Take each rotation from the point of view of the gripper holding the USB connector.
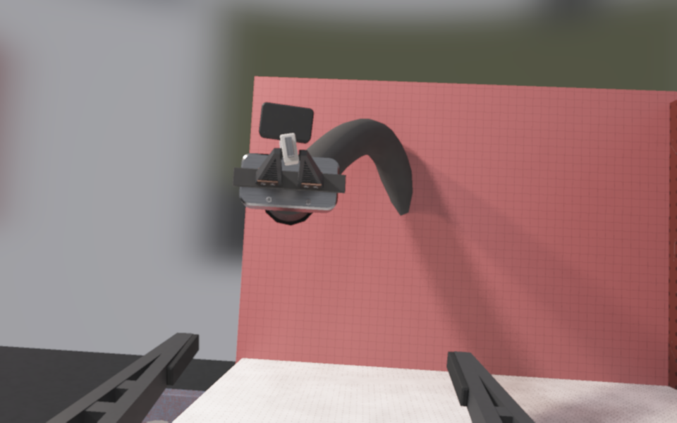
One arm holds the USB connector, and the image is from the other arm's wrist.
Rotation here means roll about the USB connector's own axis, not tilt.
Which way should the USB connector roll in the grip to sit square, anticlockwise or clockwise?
Anticlockwise

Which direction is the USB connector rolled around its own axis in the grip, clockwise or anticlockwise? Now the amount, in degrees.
12° clockwise
